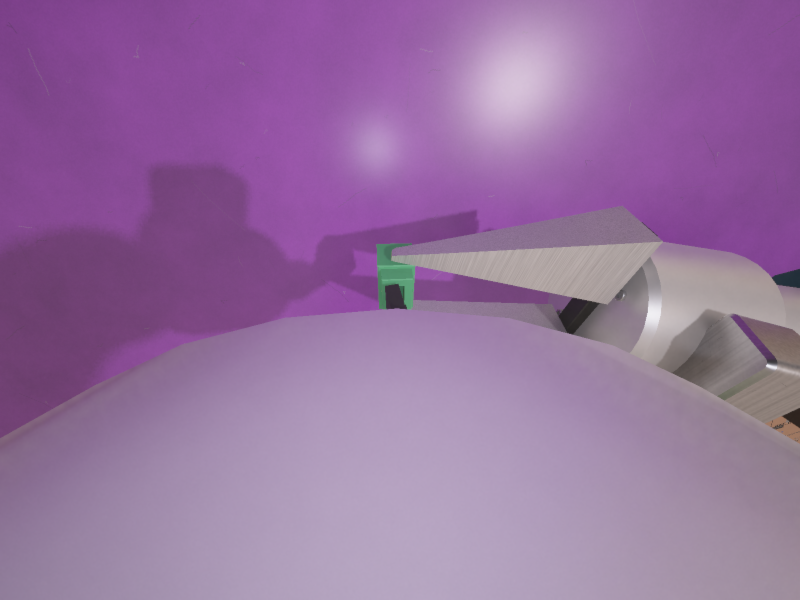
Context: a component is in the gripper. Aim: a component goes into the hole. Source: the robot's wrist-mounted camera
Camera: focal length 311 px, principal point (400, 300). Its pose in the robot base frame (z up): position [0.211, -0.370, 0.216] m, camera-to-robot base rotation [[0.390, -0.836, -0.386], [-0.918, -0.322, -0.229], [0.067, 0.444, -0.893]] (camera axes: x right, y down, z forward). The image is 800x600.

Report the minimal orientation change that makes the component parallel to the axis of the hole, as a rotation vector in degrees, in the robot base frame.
[-10, 2, -3]

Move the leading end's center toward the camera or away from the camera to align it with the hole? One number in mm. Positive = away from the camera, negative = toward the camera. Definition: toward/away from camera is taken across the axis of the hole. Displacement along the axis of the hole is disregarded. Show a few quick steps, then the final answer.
Leading end at (392, 296), hole at (397, 299)
Gap along the axis ≈ 1.3 mm
Pushed straight in, it lands at (391, 294)
Its miss has a component of 5.8 px toward the camera
Scale that way ≈ 1.73 px/mm
Offset = 5.8 / 1.73 = 3.4 mm
Answer: 3.4

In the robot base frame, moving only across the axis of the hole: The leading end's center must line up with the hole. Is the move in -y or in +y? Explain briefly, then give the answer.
Move right ≈ 2.1 mm, along [0.45, -0.89, 0.02]
Move away from the camera ≈ 3.4 mm, along [-0.85, -0.43, -0.30]
y: 2.1 × -0.89 + 3.4 × -0.43 = -3.3 mm
Answer: -y

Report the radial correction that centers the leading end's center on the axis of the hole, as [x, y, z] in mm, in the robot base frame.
[-1.9, -3.3, -1.0]

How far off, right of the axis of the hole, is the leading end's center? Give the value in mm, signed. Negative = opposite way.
-2.1

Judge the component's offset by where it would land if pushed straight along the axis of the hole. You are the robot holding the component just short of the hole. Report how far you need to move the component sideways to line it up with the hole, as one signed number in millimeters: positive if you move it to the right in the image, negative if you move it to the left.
+2.1 mm

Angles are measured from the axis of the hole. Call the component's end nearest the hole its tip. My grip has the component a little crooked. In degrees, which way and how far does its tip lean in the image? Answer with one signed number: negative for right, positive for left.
8°

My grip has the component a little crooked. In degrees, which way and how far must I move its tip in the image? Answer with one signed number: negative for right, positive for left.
-8°

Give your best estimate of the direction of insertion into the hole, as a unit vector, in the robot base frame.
[0.27, 0.12, -0.96]

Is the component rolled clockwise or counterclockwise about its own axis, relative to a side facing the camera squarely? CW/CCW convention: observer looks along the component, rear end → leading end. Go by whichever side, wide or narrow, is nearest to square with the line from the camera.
clockwise
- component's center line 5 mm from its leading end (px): (394, 305)
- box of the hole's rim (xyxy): [390, 285, 404, 312]
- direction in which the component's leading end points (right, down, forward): [-0.22, -0.75, 0.63]
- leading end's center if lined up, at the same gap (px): (397, 301)
